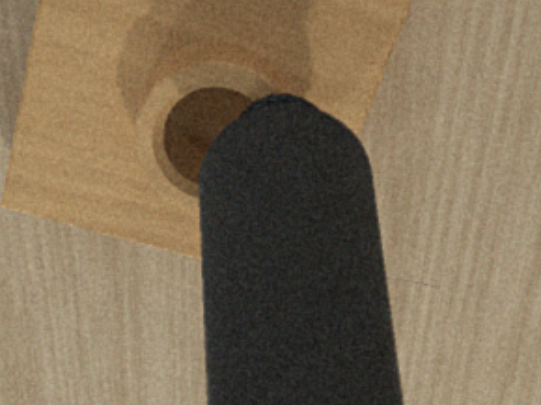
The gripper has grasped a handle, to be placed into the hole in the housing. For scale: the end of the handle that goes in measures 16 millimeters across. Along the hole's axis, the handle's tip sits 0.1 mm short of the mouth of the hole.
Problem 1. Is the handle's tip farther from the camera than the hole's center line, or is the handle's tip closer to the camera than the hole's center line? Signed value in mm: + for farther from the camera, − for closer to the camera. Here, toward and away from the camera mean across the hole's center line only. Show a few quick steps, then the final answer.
Tip at (281, 141), hole at (216, 143)
Gap along the axis ≈ 0.1 mm
Pushed straight in, it lands at (281, 140)
Its miss has a component of 0.6 px closer to the camera
Scale that way ≈ 6.16 px/mm
Offset = 0.6 / 6.16 = 0.1 mm
Answer: -0.1
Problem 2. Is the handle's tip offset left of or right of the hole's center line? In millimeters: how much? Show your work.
Tip at (281, 141), hole at (216, 143)
Gap along the axis ≈ 0.1 mm
Pushed straight in, it lands at (281, 140)
Its miss has a component of 65.2 px right
Scale that way ≈ 6.54 px/mm
Offset = 65.2 / 6.54 = 10.0 mm
Answer: right, 10.0 mm
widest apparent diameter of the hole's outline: 108 px
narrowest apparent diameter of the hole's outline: 101 px
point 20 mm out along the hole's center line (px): (215, 207)
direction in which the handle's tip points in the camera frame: [-0.04, -0.66, 0.75]
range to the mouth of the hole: 18.0 cm
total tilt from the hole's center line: 0°
